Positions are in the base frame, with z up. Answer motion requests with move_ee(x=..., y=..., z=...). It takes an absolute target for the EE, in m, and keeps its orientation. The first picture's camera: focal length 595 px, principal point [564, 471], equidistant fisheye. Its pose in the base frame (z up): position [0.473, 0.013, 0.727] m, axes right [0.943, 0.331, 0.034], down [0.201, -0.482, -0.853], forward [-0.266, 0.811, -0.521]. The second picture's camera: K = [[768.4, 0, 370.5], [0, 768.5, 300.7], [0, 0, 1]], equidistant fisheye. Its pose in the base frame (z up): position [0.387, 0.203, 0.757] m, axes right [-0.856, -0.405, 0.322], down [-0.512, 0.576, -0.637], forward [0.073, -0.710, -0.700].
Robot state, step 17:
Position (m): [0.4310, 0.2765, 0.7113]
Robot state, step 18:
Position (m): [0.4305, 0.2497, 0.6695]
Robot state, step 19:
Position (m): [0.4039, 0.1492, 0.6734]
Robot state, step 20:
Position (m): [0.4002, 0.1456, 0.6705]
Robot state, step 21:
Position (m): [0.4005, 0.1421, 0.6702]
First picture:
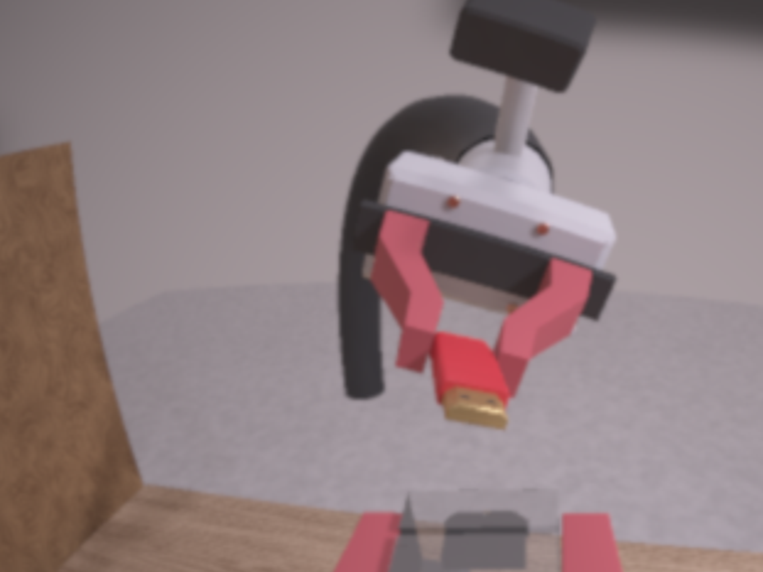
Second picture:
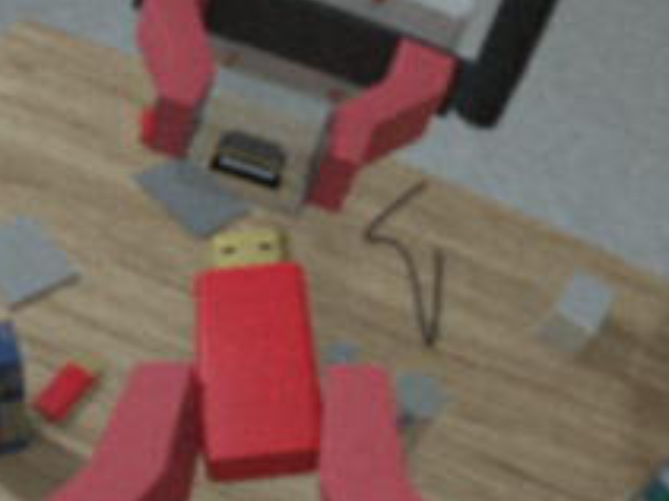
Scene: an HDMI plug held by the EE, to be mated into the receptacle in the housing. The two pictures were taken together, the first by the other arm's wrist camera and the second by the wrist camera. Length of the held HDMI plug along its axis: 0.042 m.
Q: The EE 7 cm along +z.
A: move_ee(x=0.4005, y=0.1421, z=0.7402)
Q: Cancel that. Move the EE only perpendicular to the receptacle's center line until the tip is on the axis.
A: move_ee(x=0.4036, y=0.1439, z=0.6651)
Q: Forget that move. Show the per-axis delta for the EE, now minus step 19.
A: [-0.0034, -0.0071, -0.0032]
